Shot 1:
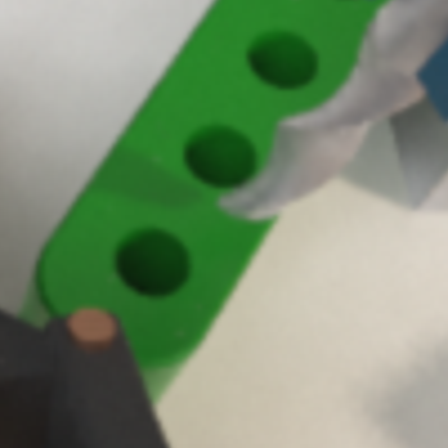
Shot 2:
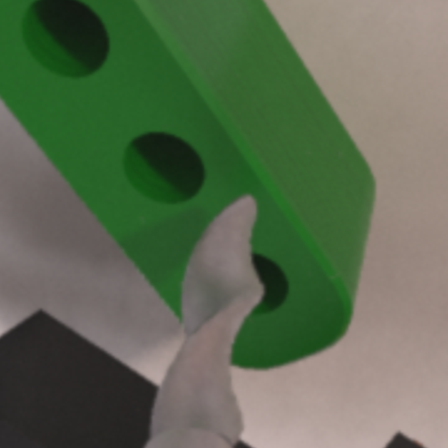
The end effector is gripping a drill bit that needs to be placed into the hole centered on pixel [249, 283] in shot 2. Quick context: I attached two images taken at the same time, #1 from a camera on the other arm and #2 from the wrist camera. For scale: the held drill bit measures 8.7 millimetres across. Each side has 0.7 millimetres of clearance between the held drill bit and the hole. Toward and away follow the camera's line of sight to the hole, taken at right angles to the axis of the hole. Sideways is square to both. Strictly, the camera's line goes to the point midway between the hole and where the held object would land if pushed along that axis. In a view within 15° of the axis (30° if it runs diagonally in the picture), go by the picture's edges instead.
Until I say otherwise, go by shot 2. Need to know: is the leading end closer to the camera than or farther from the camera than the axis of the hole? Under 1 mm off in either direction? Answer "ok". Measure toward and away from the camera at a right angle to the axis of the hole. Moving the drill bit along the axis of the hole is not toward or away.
Closer

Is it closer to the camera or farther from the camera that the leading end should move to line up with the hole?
Farther

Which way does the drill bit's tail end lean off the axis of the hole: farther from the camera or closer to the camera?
Closer

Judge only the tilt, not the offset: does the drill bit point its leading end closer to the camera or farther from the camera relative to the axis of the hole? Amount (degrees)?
4° farther

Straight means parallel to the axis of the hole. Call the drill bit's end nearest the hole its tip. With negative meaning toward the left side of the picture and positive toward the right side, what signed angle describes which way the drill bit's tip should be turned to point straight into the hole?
+5°

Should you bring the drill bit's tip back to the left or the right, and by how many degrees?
The right, 5°
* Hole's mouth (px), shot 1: (152, 261)
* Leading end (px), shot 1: (251, 204)
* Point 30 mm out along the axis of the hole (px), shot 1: (216, 145)
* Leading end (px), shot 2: (235, 224)
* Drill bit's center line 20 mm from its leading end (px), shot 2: (216, 327)
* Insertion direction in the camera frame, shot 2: [0.13, -0.64, 0.76]
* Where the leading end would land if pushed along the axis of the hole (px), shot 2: (244, 197)
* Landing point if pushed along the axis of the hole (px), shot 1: (238, 224)

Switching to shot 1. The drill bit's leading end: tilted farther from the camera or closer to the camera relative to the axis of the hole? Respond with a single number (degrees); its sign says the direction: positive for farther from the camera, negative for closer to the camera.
1
